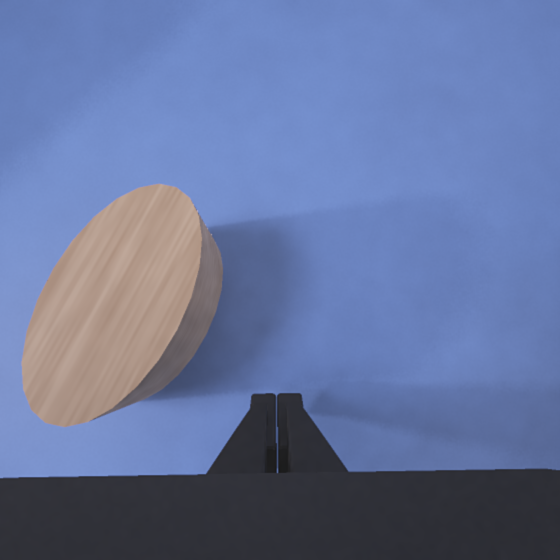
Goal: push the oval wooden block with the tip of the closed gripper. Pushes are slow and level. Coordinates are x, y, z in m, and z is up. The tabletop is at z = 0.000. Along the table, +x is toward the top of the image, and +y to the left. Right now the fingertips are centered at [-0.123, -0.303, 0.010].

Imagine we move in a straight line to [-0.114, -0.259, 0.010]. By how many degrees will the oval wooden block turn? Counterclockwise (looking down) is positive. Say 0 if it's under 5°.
-23

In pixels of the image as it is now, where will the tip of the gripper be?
[139, 381]

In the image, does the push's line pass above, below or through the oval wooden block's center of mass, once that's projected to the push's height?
Below it
